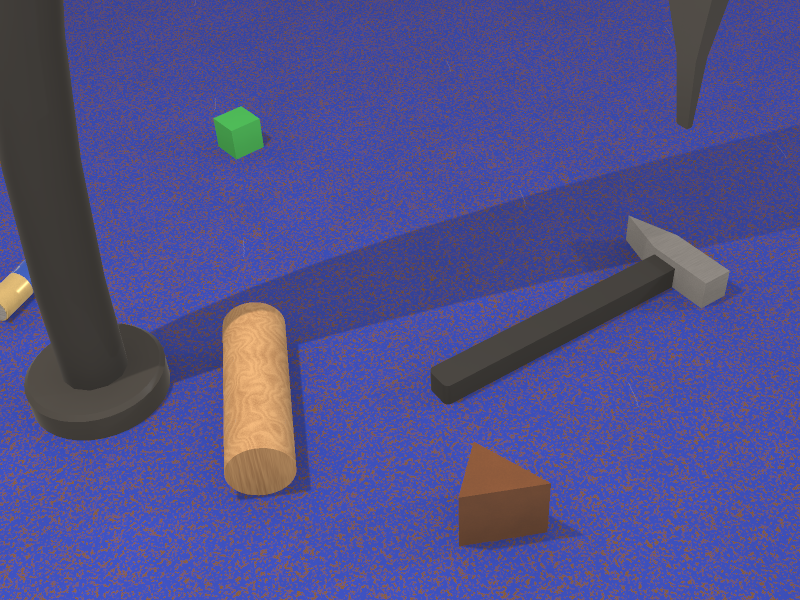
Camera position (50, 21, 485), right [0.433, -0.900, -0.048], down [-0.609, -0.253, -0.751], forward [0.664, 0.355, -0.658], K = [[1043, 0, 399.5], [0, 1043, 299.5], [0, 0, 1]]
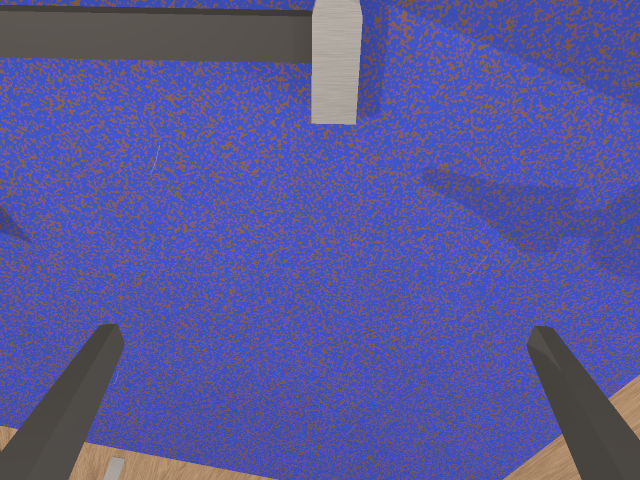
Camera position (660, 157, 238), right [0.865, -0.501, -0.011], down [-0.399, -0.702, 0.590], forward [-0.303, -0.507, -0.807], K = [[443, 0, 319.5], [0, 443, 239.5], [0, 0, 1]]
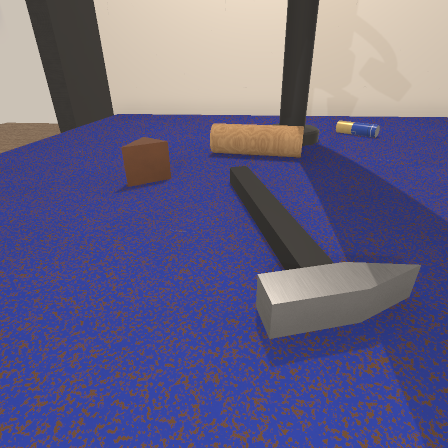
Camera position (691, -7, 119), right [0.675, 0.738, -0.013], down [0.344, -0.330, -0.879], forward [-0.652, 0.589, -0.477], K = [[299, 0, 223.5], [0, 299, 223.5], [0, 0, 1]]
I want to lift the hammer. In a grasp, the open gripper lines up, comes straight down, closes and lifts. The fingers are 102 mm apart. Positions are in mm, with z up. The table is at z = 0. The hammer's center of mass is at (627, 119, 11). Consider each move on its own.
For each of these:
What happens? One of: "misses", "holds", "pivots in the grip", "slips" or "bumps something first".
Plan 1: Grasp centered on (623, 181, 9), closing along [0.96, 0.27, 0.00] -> bumps something first
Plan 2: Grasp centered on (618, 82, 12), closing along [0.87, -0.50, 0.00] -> holds
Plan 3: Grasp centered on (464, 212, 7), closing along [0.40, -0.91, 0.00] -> slips
